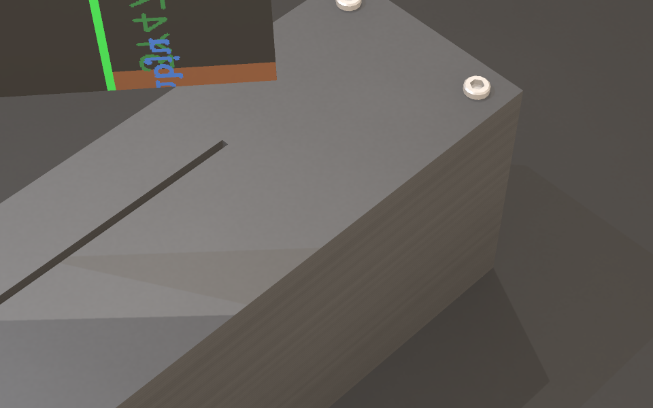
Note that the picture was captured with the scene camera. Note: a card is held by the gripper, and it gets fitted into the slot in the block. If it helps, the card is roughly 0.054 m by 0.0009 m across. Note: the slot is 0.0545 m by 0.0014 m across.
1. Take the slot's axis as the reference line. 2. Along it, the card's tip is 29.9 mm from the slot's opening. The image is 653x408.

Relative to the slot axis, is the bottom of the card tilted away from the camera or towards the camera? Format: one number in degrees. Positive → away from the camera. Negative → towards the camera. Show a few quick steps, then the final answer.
If it were straight, the card would be seen about 45° from end-on
It's seen about 44° from end-on
Its back end leans 45 - 44 = 1° towards the camera, so its bottom points away from the camera
Final answer: 1
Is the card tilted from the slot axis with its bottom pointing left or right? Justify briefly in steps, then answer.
Bottom at [79, 91]
10 mm back along its center line: [67, 38]
If it were straight, that would be at [70, 37]
The difference has a component of 3.1 px left
At about 7.72 px/mm, that's 3.1 / 7.72 = 0.4 mm
Its back end leans asin(0.4 / 10) = 2° that way, so its bottom points right
Final answer: Right
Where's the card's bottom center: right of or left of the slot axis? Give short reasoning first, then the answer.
Bottom at [79, 91], slot at [92, 235]
Gap along the axis ≈ 29.9 mm
Pushed straight in, it lands at [102, 227]
Its miss has a component of 11.1 px right
Scale that way ≈ 6.66 px/mm
Offset = 11.1 / 6.66 = 1.7 mm
Final answer: Right
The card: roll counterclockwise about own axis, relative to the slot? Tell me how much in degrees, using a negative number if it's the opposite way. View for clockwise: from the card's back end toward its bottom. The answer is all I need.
-41
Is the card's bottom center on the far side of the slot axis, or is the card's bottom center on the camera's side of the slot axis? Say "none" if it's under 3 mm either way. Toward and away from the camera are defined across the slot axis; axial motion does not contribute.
none
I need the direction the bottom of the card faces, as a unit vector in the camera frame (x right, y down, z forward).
[0.02, 0.62, 0.78]
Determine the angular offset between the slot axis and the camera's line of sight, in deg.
39 degrees
